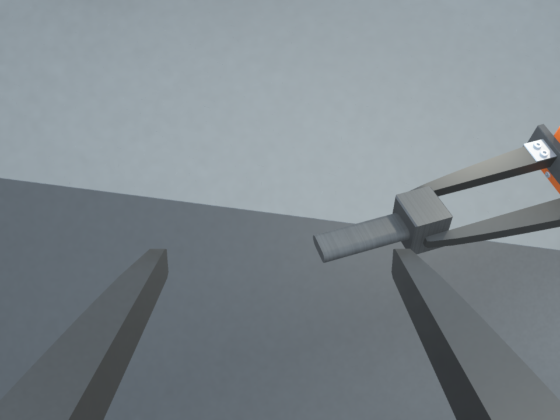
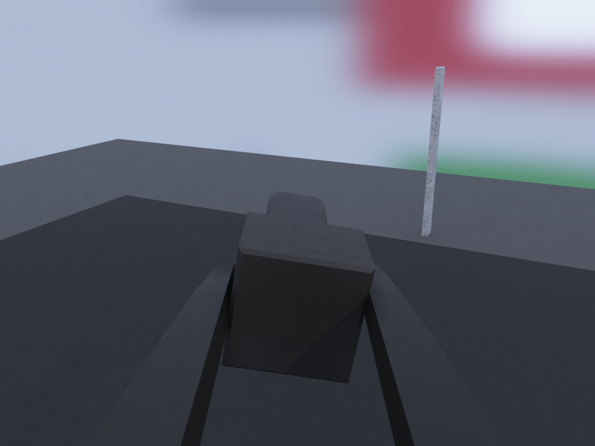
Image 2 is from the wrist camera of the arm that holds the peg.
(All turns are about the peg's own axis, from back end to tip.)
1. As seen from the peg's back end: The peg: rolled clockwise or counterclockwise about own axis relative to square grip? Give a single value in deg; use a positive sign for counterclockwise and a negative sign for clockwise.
-9.6
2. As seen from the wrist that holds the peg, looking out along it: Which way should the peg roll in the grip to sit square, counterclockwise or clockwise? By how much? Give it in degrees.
counterclockwise, 9.6 degrees
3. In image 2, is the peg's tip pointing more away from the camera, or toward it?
away
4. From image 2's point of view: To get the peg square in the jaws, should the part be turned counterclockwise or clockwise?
counterclockwise
